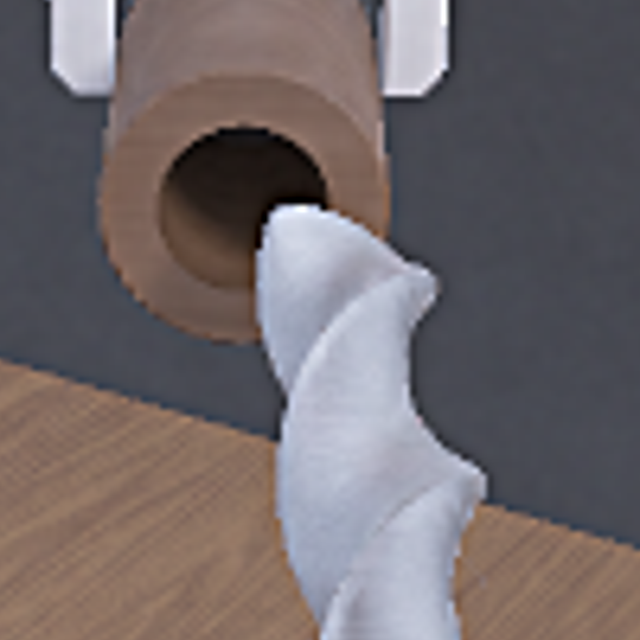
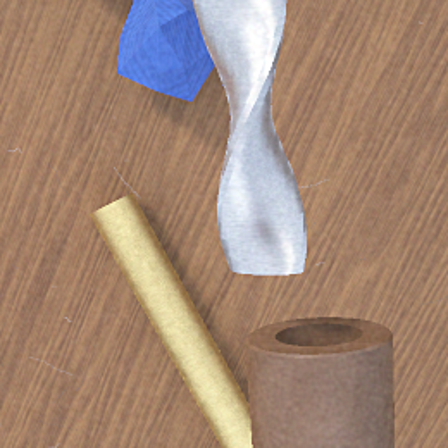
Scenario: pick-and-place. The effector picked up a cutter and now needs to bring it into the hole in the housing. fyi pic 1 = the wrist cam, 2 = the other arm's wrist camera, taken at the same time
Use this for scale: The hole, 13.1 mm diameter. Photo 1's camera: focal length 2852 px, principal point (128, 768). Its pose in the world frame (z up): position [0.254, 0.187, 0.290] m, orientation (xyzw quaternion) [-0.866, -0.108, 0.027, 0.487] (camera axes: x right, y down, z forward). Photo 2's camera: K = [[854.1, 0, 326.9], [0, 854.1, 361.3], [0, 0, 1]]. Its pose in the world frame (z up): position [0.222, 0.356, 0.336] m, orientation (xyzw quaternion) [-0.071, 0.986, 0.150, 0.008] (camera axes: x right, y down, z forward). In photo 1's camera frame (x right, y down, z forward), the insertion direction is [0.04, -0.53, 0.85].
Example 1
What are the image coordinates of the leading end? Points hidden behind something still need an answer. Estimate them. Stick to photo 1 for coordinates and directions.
(342, 261)
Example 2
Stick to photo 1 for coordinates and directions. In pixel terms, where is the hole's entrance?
(243, 210)
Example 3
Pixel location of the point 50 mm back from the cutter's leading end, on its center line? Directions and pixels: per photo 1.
(397, 580)
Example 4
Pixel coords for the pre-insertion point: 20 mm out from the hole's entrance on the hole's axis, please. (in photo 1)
(241, 314)
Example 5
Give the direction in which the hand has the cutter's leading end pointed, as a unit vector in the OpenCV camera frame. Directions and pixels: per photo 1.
[0.00, -0.52, 0.86]
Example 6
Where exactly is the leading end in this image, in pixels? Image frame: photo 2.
(266, 270)
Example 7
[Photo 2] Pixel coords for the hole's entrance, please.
(318, 334)
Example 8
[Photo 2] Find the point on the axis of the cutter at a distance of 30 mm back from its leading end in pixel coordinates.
(244, 51)
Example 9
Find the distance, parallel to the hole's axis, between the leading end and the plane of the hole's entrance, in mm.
9.9 mm
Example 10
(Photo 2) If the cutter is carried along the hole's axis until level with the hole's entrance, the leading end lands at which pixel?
(270, 336)
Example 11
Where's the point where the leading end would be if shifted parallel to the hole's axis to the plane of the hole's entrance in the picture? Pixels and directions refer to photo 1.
(339, 211)
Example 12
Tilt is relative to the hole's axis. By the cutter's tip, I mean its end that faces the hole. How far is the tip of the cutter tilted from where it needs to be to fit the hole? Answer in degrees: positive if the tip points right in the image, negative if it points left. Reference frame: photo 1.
-2.3°
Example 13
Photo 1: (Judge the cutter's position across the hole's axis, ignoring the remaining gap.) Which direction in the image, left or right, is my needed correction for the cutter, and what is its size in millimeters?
Left, 7.2 mm
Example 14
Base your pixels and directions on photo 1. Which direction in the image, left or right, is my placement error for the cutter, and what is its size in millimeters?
Right, 7.2 mm
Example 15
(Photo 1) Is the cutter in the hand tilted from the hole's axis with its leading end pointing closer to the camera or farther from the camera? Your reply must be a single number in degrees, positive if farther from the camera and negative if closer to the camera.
0.5
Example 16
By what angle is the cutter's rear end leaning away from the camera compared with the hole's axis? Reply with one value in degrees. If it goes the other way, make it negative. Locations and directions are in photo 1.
-0.5
